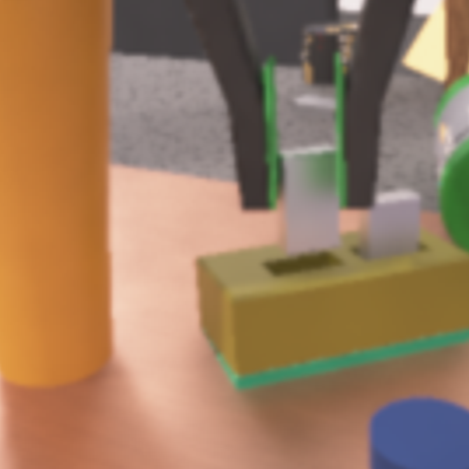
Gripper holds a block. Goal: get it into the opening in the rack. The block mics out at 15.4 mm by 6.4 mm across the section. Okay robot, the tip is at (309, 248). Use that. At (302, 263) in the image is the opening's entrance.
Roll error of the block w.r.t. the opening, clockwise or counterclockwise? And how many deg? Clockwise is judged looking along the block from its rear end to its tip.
Hard to tell from this view: somewhere between 5° clockwise and 25° counterclockwise. A closer look or another angle would help.
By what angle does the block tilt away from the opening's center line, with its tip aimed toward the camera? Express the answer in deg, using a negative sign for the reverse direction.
0
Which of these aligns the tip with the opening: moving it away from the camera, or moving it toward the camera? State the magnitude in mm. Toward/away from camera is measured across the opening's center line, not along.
Unclear from this view: somewhere between 2.0 mm toward and 9.0 mm away. I'd look again from closer, or from another side.
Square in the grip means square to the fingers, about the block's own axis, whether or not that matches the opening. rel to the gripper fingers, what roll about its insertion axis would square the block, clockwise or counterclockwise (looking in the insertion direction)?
clockwise
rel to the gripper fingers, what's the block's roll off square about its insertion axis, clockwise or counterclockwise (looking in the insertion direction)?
counterclockwise
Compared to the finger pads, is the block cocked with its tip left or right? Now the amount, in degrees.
0°
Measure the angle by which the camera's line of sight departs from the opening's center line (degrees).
69
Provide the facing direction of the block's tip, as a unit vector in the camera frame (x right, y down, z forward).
[0.04, 0.93, 0.35]
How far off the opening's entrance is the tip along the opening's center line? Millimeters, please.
4.5 mm
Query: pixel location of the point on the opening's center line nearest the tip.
(302, 247)
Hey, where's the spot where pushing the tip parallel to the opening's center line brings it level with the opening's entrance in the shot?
(309, 264)
